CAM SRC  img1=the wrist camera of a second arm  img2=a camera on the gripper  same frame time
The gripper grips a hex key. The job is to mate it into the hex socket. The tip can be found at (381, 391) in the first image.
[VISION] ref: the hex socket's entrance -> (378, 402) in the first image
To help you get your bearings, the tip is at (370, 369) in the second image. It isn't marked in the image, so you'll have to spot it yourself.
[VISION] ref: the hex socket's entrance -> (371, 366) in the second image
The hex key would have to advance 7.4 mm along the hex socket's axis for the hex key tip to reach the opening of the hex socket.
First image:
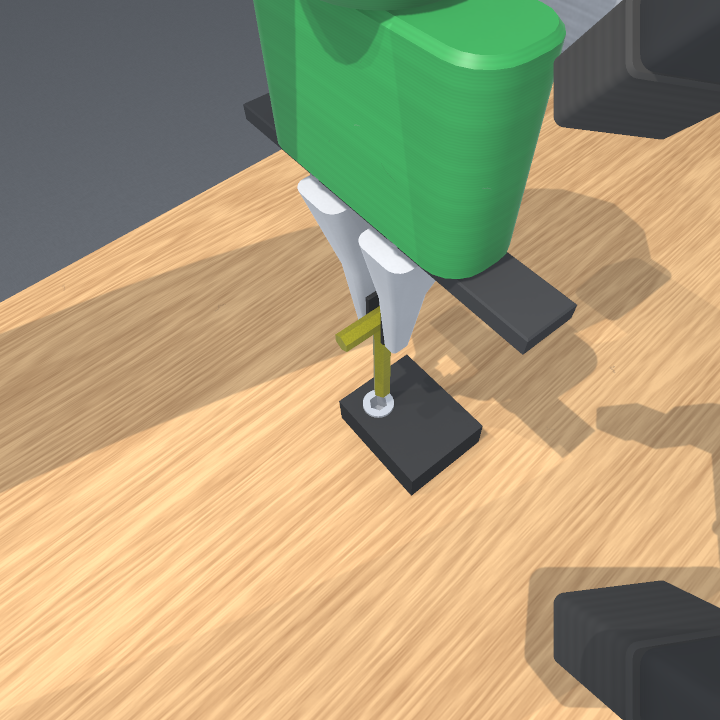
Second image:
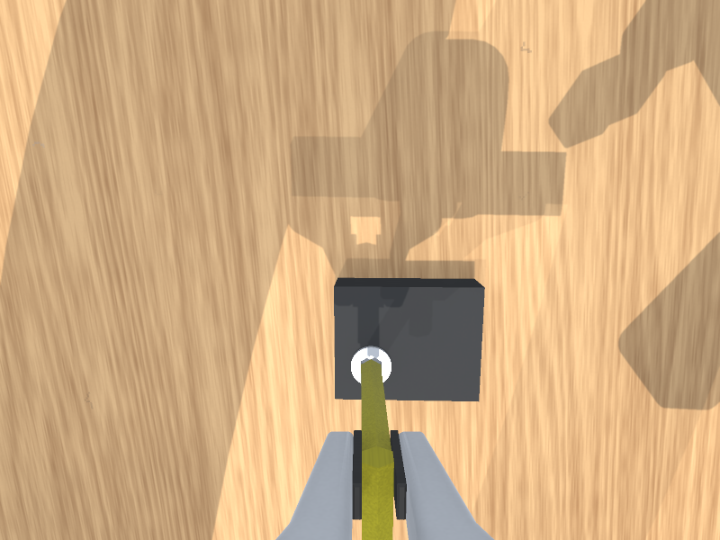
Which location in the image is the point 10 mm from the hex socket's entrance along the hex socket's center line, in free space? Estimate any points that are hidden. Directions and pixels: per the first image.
(377, 390)

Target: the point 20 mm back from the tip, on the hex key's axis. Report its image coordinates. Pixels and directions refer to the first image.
(381, 366)

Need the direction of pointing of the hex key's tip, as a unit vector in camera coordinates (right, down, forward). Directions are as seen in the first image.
[0.03, 0.55, 0.83]

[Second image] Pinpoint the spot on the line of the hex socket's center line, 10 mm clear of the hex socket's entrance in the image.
(370, 379)

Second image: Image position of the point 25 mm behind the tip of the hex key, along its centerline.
(373, 407)

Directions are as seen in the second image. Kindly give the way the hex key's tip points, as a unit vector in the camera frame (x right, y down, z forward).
[0.00, -0.18, 0.98]

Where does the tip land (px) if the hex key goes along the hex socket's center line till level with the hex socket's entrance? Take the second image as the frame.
(371, 360)

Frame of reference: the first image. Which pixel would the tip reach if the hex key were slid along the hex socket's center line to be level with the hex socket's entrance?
(382, 399)

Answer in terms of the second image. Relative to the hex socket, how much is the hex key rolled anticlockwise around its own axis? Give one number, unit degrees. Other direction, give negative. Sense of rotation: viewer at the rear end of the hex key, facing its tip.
0

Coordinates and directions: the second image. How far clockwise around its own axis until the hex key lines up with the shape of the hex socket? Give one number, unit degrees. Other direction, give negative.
0

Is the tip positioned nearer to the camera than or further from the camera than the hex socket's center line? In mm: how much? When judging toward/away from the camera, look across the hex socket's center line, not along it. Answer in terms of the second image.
2 mm nearer

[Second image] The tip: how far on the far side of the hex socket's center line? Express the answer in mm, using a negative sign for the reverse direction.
-2
